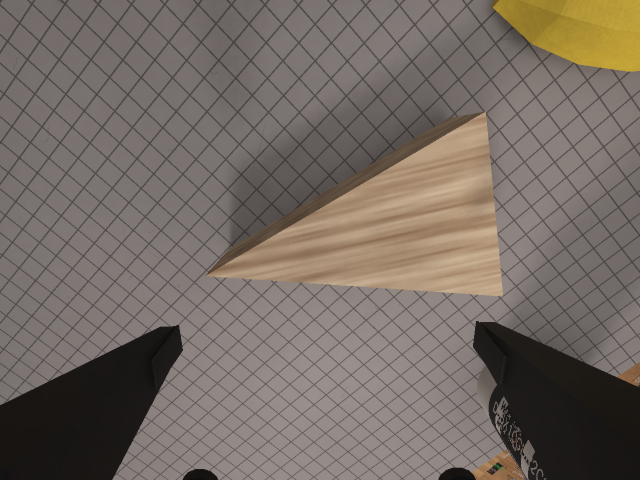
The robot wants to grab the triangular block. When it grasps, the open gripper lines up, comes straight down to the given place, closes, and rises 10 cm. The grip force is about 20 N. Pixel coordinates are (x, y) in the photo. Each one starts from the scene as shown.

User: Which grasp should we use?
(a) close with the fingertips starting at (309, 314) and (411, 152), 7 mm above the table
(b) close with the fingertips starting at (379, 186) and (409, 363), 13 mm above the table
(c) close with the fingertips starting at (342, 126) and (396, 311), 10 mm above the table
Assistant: (c)

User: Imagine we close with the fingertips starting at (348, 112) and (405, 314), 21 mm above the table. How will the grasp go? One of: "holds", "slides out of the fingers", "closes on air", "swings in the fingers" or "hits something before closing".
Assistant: holds

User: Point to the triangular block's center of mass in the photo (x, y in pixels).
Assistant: (385, 222)
